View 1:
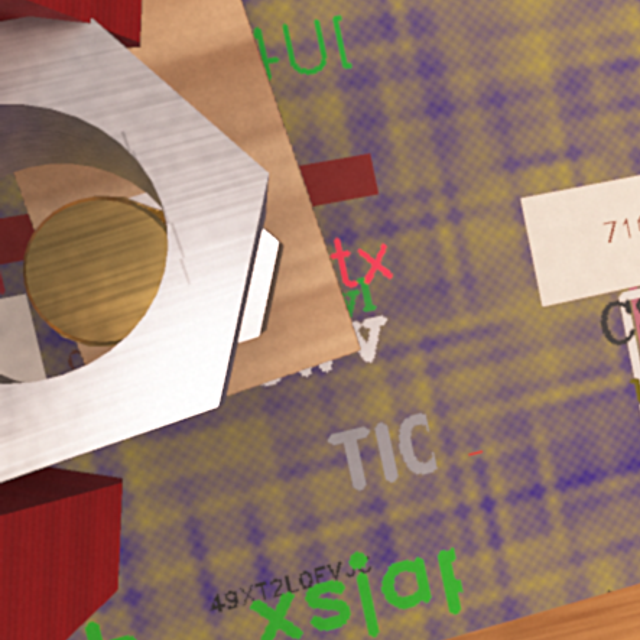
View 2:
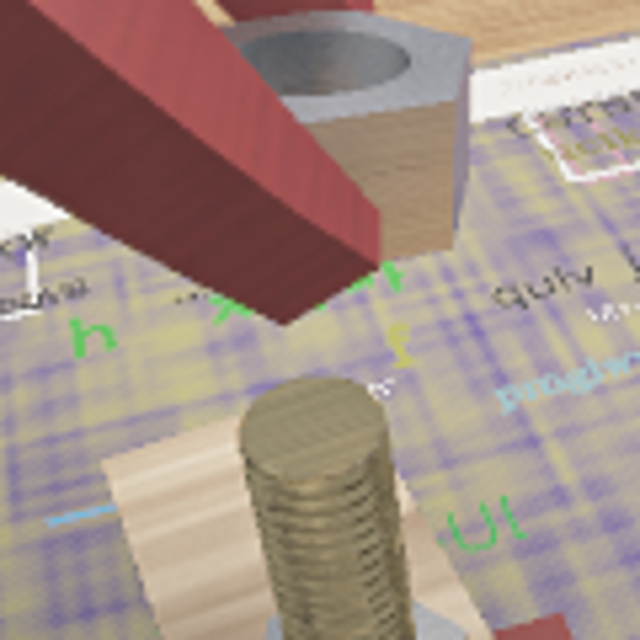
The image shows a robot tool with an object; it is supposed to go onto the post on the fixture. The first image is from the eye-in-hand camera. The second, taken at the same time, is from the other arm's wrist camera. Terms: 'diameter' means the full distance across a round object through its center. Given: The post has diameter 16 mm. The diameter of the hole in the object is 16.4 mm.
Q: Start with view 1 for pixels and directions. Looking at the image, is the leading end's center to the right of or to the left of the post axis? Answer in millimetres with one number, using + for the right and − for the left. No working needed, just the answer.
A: 4
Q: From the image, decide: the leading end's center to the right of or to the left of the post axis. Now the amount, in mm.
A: Right, 4 mm
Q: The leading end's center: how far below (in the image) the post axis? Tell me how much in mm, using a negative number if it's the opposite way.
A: 0
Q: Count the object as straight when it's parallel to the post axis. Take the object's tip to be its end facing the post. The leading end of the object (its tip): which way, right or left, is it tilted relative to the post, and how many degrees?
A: Left, 6°
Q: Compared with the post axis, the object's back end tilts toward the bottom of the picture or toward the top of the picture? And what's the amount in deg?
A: Up, 8 degrees
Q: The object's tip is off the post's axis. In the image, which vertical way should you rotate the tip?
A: Up
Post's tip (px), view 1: [103, 271]
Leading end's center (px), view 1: [65, 273]
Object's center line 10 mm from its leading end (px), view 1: [31, 251]
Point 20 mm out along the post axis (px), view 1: [33, 270]
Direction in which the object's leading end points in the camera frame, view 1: [-0.29, 0.11, 0.95]
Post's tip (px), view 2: [310, 422]
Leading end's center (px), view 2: [319, 203]
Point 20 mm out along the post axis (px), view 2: [282, 266]
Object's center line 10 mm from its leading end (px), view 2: [315, 99]
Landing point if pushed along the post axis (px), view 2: [353, 419]
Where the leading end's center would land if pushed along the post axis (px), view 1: [148, 273]
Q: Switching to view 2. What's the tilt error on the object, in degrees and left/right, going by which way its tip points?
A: 6° left
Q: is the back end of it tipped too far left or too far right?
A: right
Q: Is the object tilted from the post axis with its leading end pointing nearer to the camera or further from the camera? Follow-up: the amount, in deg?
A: Nearer, 7 degrees
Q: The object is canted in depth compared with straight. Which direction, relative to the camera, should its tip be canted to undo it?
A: Away from the camera
